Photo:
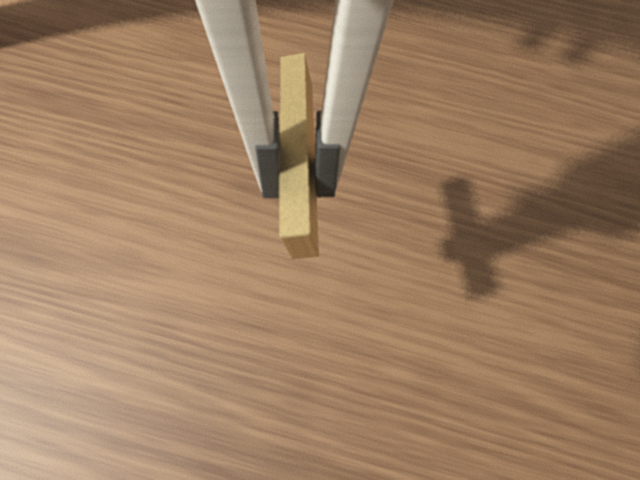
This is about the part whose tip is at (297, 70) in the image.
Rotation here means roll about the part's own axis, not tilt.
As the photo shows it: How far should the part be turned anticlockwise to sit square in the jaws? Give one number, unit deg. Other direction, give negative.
-12
